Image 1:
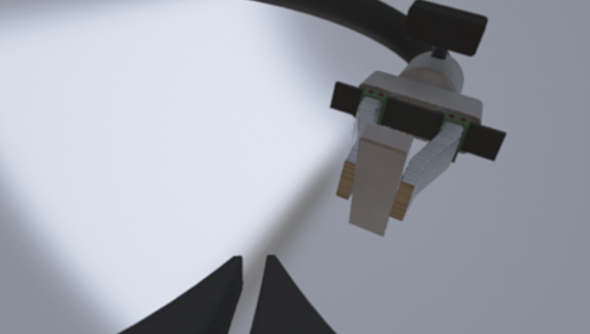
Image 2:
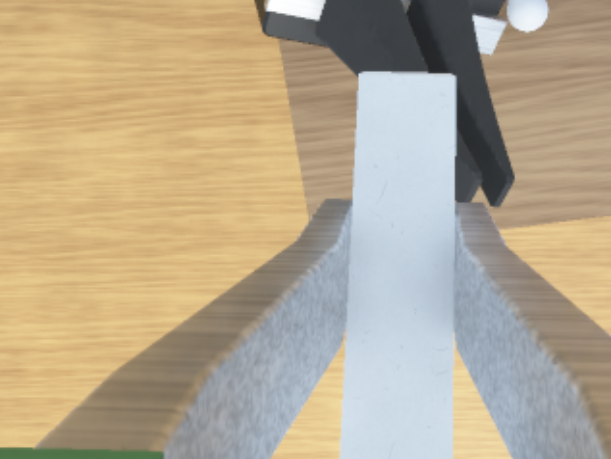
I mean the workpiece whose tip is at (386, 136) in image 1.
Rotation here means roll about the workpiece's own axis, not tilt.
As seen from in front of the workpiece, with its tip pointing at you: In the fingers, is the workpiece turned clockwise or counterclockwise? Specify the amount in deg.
0°
